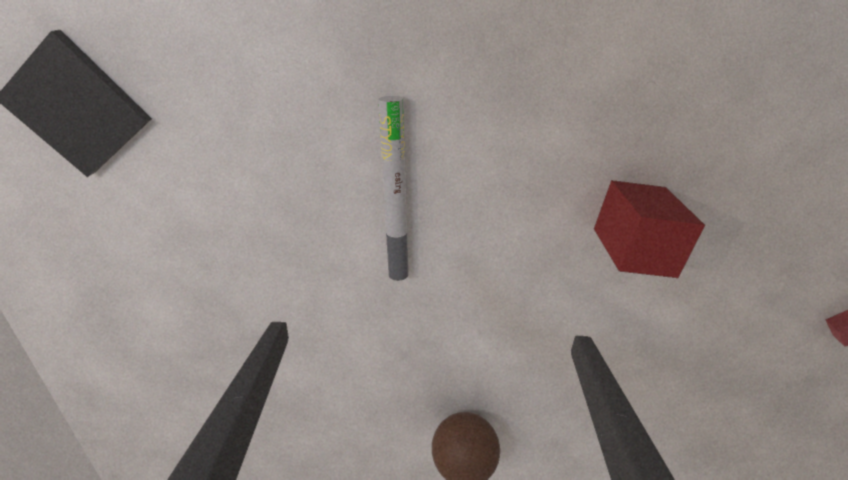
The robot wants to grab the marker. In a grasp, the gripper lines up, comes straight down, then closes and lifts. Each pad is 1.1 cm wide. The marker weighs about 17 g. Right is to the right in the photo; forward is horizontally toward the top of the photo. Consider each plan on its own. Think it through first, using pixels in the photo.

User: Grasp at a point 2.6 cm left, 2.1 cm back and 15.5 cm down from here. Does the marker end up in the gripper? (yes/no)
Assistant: Open fingertips: [318, 200] and [474, 207]
Their height above the table: 2.1 cm
Way in: clear.
Between the pads: nothing. They close 0.5 cm short of it.
Answer: no

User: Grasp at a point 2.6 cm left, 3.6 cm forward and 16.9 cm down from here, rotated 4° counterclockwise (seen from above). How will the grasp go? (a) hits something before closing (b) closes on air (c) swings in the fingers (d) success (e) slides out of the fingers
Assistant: Open fingertips: [312, 120] and [477, 116]
Their height above the table: 0.7 cm
Way in: clear.
The fingers overlap it by 0.9 cm from their tips.
Width at the pads: 1.6 cm
Once gripped, the pads press on it head-on.
Weight: about 17 g
Center of mass: [395, 196], 5.7 cm horizontally from the middle of where it's gripped
The pads can hold that.
Answer: d

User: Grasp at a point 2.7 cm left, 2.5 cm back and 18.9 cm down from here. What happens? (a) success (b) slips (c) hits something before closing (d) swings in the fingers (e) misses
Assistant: Open fingertips: [327, 187] and [469, 193]
Their height above the table: -1.2 cm
Way in: a finger hits the table at [470, 196].
Answer: c
